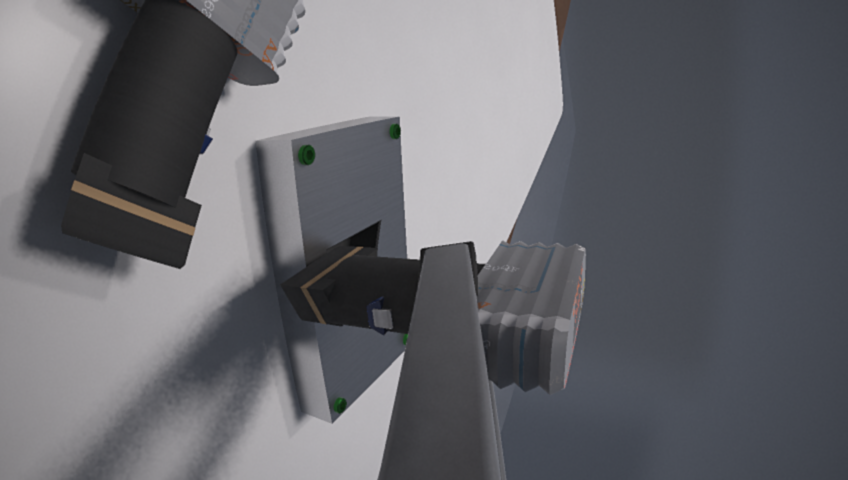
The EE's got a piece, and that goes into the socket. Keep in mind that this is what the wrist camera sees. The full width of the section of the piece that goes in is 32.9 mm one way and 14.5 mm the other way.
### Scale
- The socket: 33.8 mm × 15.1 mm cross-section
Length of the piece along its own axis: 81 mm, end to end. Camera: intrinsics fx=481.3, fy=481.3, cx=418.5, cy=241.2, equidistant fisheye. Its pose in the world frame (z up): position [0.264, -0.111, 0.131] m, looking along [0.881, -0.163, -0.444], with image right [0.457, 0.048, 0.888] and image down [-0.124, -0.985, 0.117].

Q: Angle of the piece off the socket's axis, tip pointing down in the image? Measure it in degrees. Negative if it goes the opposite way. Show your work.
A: Tip at (313, 284)
50 mm back along its center line: (464, 300)
If it were straight, that would be at (459, 314)
The difference has a component of 14.4 px up in the image
At about 3.68 px/mm, that's 14.4 / 3.68 = 3.9 mm
Its back end leans asin(3.9 / 50) = 4° that way, so its tip points down in the image
Answer: +4

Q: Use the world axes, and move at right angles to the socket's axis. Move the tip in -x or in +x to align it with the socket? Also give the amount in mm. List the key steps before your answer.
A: Move down in the image ≈ -12.7 mm, along [-0.28, -0.96, 0.00]
Move away from the camera ≈ 24.7 mm, along [0.96, -0.28, 0.00]
x: -12.7 × -0.28 + 24.7 × 0.96 = 27.3 mm
Answer: +x, 27.3 mm

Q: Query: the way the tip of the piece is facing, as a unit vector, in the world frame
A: [-0.07, -0.06, -1.00]

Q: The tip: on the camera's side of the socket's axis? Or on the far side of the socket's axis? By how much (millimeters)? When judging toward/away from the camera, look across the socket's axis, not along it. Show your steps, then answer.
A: Tip at (313, 284), socket at (357, 254)
Gap along the axis ≈ 1.7 mm
Pushed straight in, it lands at (309, 283)
Its miss has a component of 42.2 px towards the camera
Scale that way ≈ 1.7 px/mm
Offset = 42.2 / 1.7 = 24.8 mm
Answer: Camera's side, 24.8 mm

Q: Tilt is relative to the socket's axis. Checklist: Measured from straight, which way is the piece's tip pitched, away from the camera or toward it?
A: The tip is pitched 3° toward the camera.

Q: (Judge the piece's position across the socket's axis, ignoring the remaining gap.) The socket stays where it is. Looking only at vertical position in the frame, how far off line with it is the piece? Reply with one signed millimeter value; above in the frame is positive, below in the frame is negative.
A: -12.7 mm

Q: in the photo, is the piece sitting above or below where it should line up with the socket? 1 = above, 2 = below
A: 2

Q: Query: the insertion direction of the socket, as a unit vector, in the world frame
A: [0.00, 0.00, -1.00]

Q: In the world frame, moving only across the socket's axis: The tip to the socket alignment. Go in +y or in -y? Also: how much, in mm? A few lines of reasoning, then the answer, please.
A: Move down in the image ≈ -12.7 mm, along [-0.28, -0.96, 0.00]
Move away from the camera ≈ 24.7 mm, along [0.96, -0.28, 0.00]
y: -12.7 × -0.96 + 24.7 × -0.28 = 5.3 mm
Answer: +y, 5.3 mm

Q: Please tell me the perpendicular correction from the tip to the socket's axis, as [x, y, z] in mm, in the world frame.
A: [27.3, 5.4, 0.0]
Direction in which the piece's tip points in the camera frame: [-0.92, -0.05, 0.39]
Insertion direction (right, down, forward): [-0.89, -0.12, 0.44]
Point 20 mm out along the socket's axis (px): (405, 262)
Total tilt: 5 degrees
